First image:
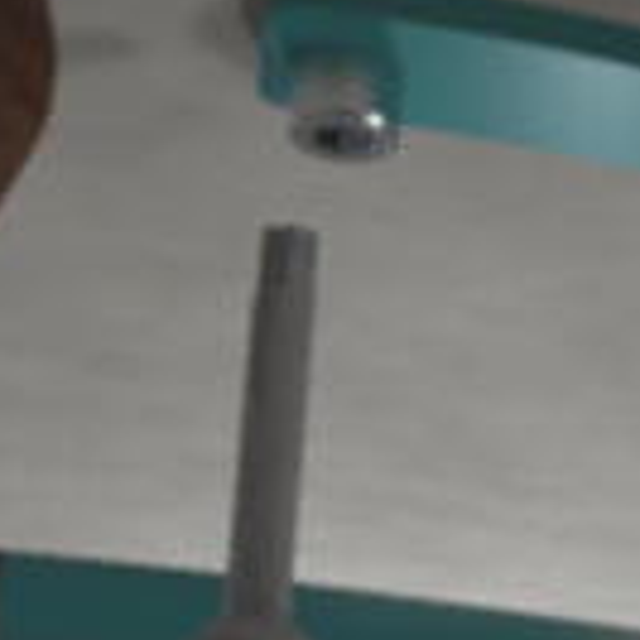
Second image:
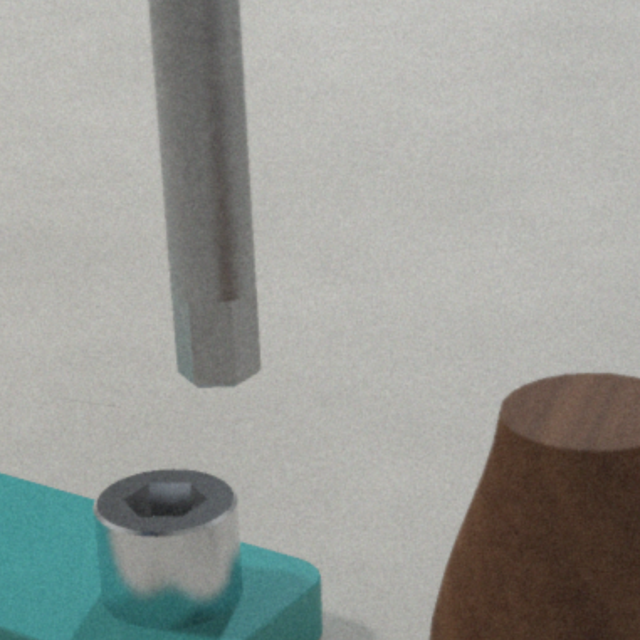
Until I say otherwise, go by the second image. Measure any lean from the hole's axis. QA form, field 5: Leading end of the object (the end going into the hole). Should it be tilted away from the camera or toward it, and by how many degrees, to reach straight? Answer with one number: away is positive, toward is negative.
1.6°
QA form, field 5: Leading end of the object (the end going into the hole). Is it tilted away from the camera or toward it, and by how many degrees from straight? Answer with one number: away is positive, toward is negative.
-1.6°
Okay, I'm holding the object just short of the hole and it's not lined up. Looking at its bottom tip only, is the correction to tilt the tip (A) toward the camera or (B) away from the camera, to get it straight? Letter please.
B
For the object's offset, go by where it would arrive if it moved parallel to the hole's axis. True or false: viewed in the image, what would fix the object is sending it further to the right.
False
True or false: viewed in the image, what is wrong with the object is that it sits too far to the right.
True
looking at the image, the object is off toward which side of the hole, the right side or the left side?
the right side
